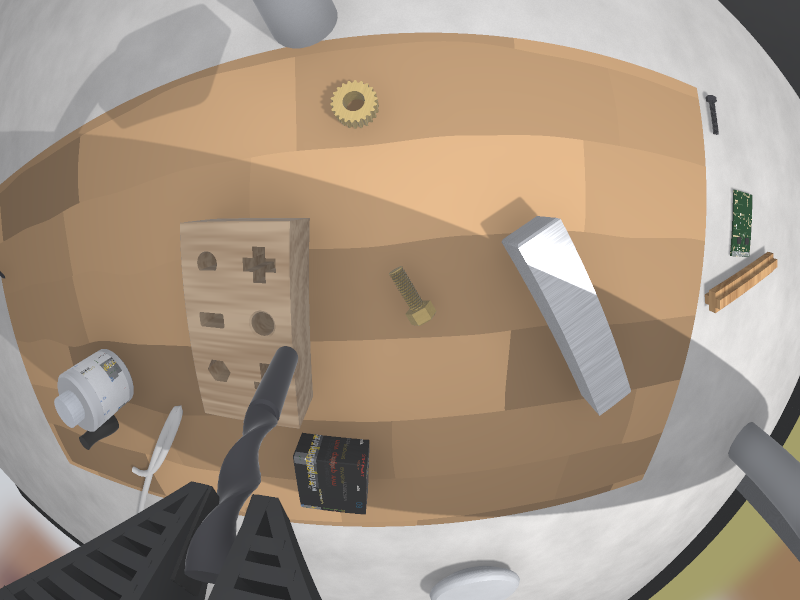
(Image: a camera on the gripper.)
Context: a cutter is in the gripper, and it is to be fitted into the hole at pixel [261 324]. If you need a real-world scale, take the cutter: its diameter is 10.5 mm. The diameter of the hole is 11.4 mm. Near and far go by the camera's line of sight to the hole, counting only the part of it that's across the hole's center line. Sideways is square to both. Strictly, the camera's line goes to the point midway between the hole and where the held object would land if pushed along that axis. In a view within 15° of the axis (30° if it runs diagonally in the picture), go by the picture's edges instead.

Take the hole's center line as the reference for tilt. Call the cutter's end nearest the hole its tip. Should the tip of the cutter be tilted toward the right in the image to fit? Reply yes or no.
yes
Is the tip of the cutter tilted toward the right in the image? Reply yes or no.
no
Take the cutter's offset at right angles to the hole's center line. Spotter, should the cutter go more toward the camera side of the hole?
Yes
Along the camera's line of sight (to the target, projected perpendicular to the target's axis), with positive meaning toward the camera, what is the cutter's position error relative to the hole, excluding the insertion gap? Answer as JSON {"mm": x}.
{"mm": -0.9}
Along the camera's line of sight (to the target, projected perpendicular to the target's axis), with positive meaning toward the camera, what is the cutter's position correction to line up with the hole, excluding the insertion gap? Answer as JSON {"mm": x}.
{"mm": 0.9}
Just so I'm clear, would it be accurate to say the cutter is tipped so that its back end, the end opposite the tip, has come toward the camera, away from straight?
Yes
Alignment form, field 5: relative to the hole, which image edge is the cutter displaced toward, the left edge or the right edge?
Right edge
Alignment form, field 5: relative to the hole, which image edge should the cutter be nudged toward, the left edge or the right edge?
Left edge
